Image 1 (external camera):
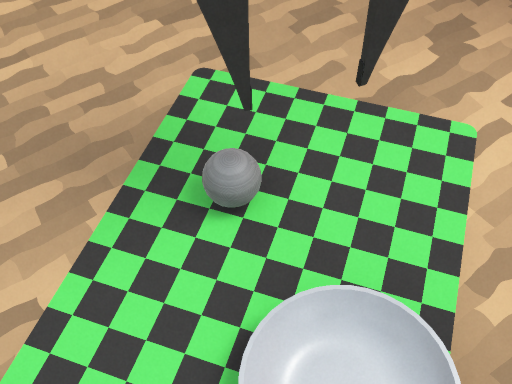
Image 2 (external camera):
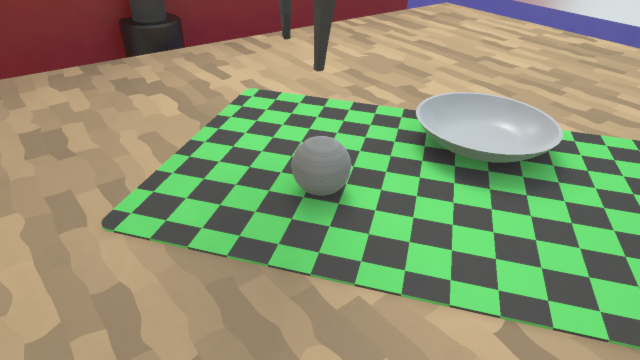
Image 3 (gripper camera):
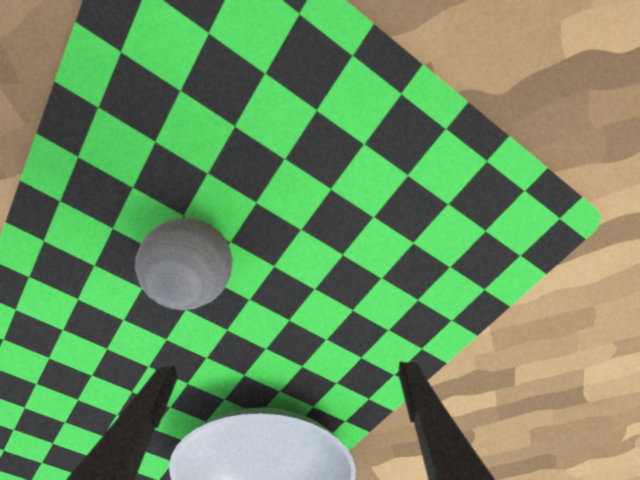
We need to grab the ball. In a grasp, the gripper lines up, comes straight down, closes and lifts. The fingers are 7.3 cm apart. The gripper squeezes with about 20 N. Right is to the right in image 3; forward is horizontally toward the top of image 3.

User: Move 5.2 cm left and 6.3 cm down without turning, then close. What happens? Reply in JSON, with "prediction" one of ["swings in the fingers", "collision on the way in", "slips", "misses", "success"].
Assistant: {"prediction": "success"}
